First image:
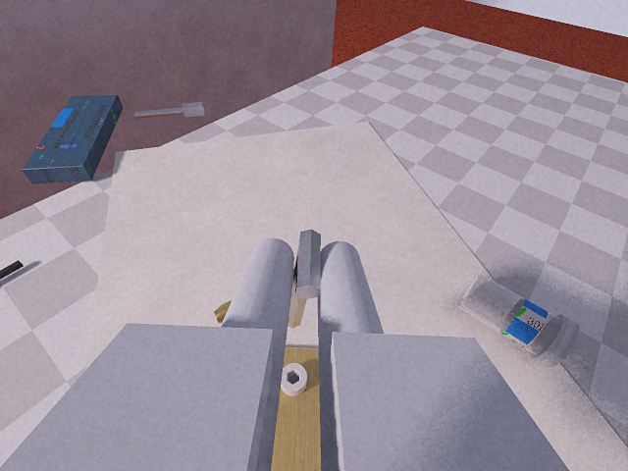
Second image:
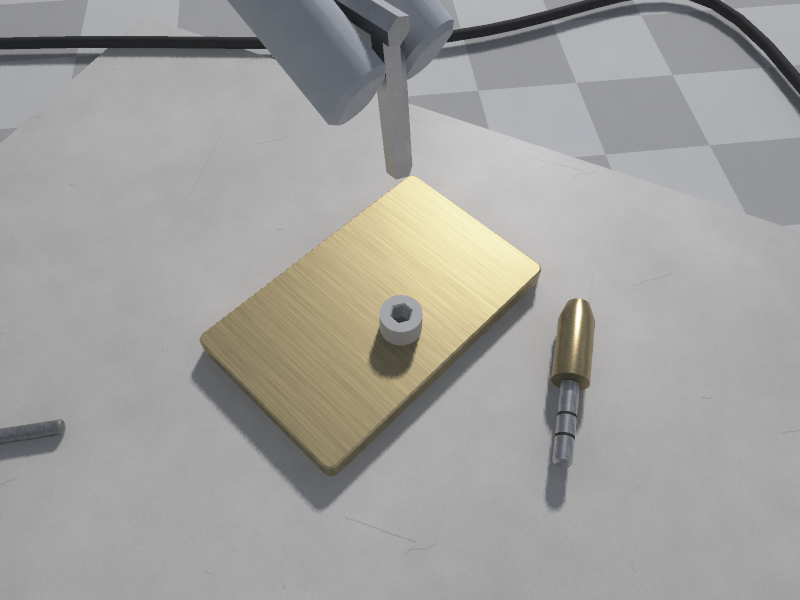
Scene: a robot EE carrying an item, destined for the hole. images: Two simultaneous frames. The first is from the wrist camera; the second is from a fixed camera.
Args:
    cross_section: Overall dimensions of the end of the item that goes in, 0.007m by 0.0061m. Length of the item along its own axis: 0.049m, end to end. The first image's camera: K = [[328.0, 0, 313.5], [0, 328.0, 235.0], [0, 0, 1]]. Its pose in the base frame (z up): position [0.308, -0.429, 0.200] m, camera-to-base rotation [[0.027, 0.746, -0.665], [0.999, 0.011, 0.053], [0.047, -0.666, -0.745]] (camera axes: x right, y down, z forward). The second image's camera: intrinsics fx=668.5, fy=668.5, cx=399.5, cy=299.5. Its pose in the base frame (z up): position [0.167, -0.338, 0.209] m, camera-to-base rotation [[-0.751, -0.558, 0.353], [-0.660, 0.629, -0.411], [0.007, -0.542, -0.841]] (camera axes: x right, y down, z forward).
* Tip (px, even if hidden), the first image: (292, 320)
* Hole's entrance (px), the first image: (293, 376)
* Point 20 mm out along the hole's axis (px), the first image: (293, 362)
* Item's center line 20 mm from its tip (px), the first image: (298, 293)
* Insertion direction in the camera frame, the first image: [-0.05, 0.67, 0.74]
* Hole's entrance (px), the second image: (401, 313)
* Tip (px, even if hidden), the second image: (399, 170)
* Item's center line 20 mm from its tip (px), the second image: (394, 115)
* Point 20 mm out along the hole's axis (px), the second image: (401, 280)
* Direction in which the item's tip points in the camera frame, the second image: [0.06, 0.46, 0.88]
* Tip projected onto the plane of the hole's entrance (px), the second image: (398, 310)
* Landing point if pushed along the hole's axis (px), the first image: (292, 379)
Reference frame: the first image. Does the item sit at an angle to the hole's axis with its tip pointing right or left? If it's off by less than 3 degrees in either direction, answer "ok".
Left
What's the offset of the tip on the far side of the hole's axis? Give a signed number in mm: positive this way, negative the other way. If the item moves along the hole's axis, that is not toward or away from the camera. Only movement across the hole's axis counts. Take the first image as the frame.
-2
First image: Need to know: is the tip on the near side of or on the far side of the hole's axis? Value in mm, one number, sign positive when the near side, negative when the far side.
2
